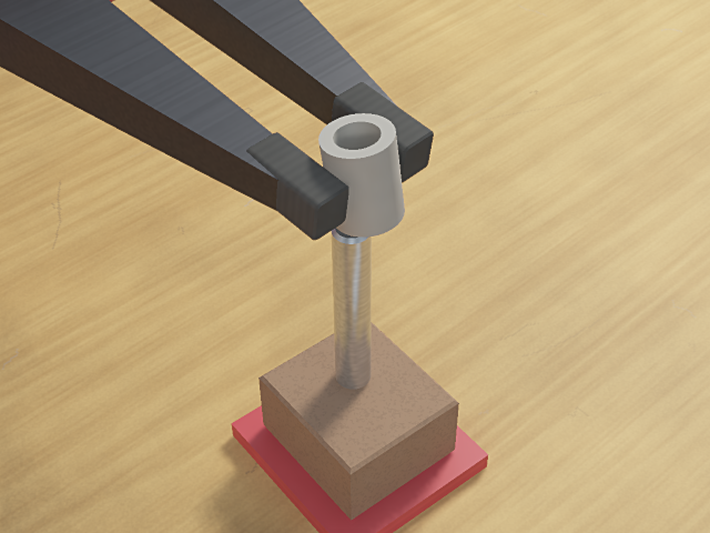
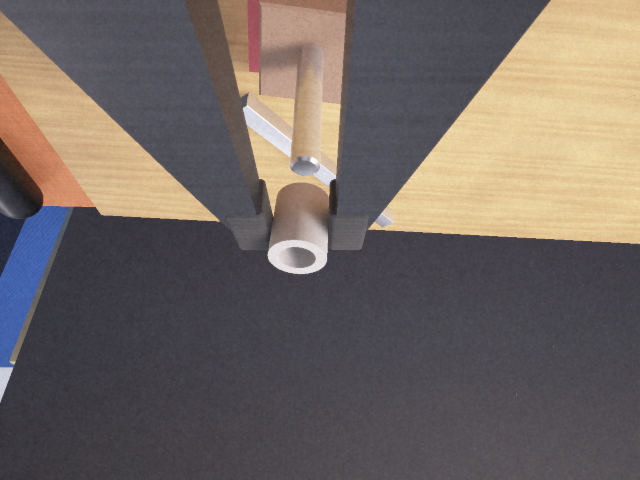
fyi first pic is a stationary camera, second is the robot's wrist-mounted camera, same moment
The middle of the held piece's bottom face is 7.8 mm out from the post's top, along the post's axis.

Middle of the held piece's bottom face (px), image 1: (368, 214)
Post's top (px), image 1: (351, 227)
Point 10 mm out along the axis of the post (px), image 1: (350, 194)
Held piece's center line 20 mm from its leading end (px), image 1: (357, 140)
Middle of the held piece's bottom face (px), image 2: (303, 200)
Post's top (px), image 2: (304, 168)
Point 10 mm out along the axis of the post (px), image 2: (303, 195)
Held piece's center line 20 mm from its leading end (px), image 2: (297, 254)
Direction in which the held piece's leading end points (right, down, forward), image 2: [0.05, -0.80, 0.60]
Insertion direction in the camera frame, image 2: [0.02, -0.87, 0.49]
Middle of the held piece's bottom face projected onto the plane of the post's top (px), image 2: (304, 180)
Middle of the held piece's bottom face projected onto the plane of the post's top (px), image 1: (368, 239)

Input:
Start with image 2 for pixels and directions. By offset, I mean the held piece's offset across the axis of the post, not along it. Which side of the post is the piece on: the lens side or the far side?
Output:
the far side

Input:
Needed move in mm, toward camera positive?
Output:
6 mm

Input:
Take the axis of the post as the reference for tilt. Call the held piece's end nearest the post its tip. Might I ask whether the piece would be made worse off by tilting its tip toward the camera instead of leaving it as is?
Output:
No

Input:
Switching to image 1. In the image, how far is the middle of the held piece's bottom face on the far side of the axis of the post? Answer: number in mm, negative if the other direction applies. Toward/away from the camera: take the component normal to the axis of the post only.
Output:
-4

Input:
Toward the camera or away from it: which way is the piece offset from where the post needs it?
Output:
Toward
